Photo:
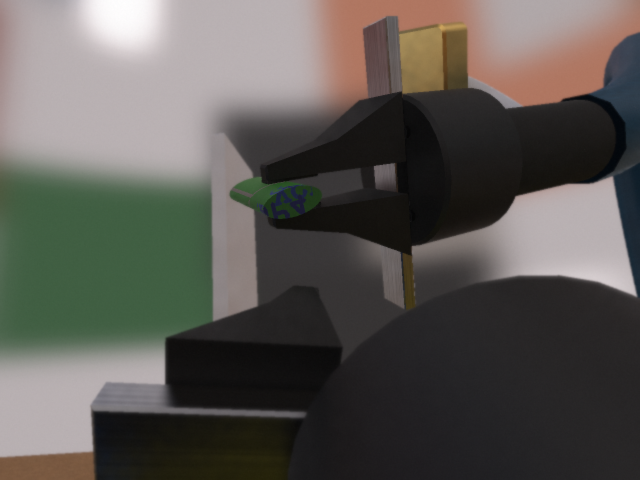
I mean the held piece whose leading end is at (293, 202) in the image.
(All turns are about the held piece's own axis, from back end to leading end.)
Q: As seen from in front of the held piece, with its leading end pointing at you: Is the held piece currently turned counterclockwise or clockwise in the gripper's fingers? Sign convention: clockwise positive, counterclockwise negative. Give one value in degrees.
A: -6
